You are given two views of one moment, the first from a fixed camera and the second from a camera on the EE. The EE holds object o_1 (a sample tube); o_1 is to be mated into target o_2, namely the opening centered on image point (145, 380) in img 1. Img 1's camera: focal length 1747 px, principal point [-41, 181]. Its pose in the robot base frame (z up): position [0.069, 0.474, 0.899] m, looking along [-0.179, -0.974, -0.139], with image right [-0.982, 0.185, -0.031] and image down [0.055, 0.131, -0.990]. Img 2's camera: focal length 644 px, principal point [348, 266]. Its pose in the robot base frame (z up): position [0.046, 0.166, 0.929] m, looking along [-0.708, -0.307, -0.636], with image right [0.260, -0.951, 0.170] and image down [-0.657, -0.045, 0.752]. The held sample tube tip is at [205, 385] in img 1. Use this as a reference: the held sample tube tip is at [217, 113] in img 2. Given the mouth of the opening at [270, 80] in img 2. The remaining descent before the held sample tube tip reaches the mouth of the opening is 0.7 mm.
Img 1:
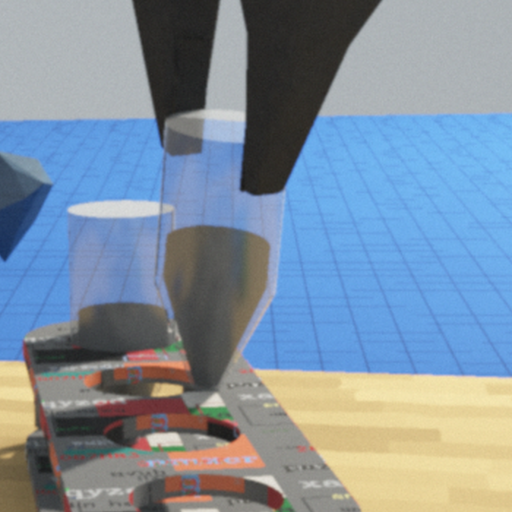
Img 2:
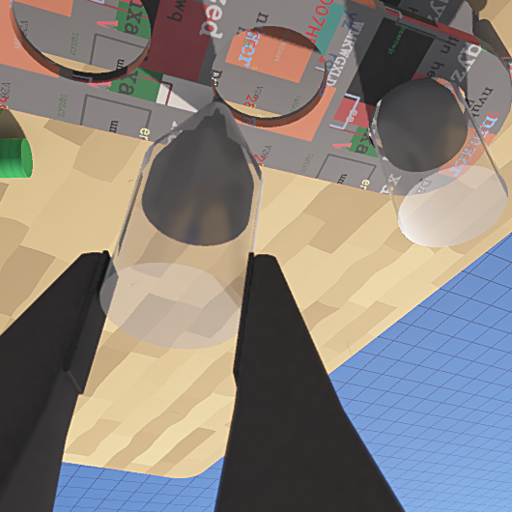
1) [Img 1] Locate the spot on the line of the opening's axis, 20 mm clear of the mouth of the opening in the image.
[143, 283]

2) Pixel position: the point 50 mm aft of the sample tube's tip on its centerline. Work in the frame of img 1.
[226, 143]

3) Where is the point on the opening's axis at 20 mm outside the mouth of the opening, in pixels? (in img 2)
[279, 138]

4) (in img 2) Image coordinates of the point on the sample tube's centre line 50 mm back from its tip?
[178, 292]

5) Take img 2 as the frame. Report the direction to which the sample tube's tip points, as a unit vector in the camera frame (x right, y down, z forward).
[0.00, -0.76, 0.65]

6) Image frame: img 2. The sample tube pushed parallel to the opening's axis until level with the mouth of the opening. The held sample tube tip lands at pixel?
[217, 111]

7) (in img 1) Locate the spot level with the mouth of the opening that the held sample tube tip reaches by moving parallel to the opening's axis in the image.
[205, 389]

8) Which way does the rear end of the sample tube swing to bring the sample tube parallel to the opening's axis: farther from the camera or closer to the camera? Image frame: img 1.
Farther

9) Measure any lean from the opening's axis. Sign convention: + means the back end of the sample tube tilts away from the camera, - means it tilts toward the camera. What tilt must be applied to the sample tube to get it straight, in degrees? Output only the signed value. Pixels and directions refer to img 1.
+9

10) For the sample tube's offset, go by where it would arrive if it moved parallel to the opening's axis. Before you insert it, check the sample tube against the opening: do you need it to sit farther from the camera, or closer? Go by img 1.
Farther

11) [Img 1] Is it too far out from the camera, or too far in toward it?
Too far in toward the camera, 6.7 mm.

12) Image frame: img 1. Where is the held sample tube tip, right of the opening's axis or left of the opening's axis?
Right

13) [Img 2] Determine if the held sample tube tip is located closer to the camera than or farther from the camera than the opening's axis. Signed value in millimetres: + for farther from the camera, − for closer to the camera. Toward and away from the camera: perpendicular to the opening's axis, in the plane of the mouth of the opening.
6.9
